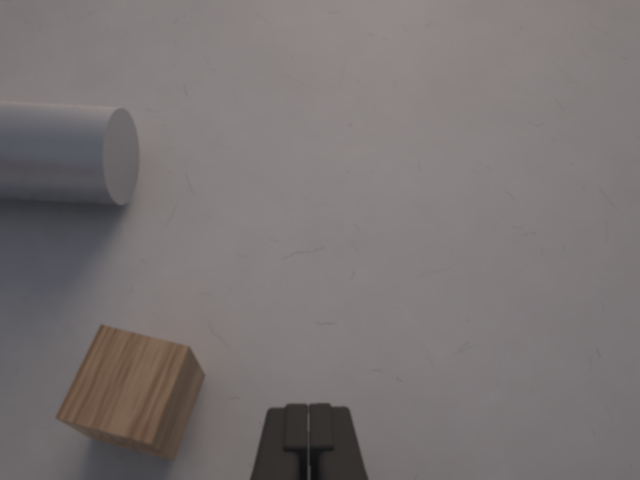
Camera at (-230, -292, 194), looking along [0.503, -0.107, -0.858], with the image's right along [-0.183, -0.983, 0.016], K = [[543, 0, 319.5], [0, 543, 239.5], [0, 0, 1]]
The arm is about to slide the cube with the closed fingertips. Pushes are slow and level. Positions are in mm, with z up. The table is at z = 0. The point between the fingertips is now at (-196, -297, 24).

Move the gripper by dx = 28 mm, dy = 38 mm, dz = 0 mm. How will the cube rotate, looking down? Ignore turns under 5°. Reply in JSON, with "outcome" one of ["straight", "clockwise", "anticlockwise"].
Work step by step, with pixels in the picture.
The push goes from (308, 432) to (176, 364).
In the picture, it goes mostly left.
The center of mass is at (138, 394). Projected to the push's height, it's at (130, 386).
The push's line passes above the center of mass.
Pushing left, above the center of mass, turns it counterclockwise.
Answer: {"outcome": "anticlockwise"}

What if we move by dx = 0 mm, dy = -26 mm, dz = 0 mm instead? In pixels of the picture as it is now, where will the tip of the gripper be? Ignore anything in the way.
(393, 416)
